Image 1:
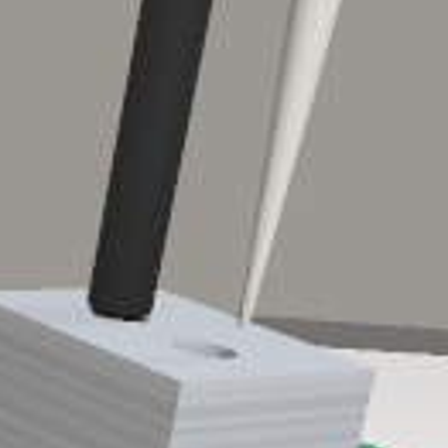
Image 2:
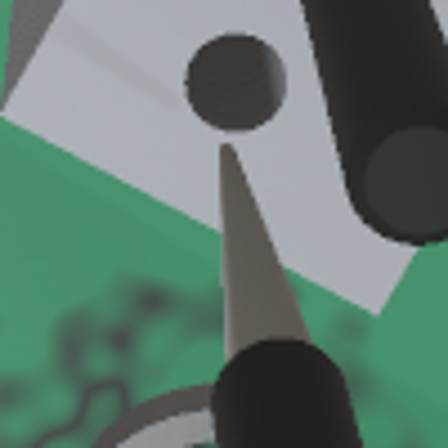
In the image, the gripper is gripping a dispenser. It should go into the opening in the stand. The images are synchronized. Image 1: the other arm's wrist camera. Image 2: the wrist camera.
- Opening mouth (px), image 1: (204, 349)
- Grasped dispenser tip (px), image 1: (242, 327)
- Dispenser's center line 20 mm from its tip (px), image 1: (282, 149)
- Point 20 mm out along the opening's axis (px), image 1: (240, 175)
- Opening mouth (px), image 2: (236, 83)
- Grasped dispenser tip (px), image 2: (226, 151)
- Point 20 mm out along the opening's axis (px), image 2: (249, 174)
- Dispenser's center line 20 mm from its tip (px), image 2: (247, 250)
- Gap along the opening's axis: 4 mm
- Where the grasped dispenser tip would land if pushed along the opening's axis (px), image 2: (224, 135)
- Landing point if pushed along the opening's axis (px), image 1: (236, 358)
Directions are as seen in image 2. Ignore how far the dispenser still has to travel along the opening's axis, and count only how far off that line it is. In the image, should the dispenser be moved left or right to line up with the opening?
Right
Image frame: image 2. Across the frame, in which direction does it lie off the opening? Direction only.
left
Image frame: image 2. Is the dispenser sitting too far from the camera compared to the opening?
Yes
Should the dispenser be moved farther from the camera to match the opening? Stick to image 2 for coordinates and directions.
No
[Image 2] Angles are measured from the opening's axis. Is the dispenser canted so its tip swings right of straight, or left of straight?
Left
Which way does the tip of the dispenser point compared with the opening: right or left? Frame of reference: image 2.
Left
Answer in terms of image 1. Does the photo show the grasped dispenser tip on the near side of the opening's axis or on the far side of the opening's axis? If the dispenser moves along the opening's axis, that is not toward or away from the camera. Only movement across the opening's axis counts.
Near side
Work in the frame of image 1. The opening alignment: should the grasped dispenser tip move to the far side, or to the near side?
Far side
